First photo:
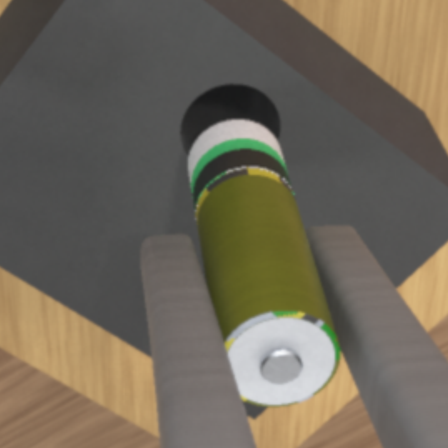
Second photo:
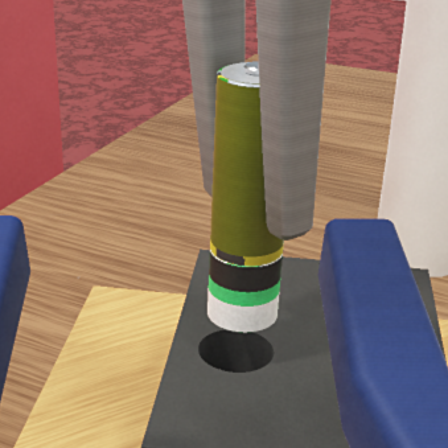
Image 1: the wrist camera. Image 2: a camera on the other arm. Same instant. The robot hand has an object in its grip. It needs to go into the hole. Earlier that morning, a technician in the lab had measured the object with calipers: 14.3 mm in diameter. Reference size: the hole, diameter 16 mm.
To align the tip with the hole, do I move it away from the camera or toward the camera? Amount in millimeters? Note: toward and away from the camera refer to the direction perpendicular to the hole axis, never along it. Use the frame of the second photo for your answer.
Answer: Toward, 0.2 mm
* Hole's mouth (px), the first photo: (230, 130)
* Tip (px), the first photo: (234, 161)
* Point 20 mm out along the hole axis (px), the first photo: (244, 192)
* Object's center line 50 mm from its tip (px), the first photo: (280, 362)
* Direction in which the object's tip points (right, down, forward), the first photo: [-0.02, -0.59, 0.81]
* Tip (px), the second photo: (242, 314)
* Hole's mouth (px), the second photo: (235, 350)
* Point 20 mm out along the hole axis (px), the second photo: (241, 267)
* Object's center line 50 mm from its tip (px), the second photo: (257, 72)
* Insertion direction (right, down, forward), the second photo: [0.00, 0.85, 0.52]
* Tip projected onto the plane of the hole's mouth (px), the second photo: (239, 349)
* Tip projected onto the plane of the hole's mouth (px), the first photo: (228, 135)
